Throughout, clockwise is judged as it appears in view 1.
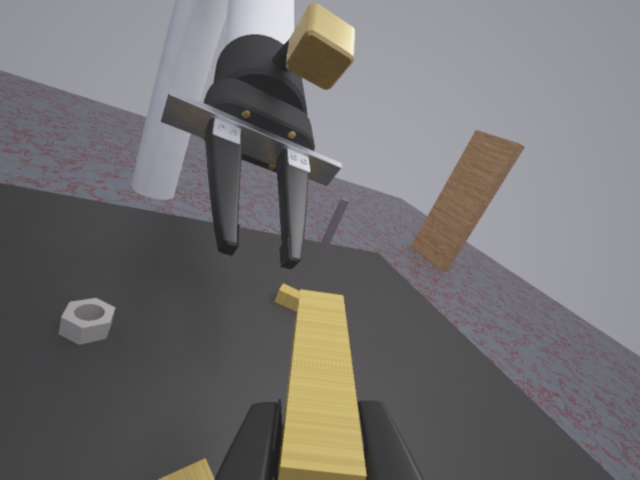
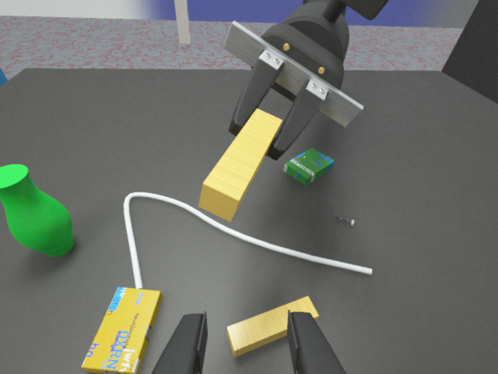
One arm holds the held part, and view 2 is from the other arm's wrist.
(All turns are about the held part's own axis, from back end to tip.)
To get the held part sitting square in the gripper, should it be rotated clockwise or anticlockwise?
anticlockwise

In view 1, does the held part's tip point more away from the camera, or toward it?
away

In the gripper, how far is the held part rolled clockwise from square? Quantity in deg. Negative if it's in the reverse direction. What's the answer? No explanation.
9.4
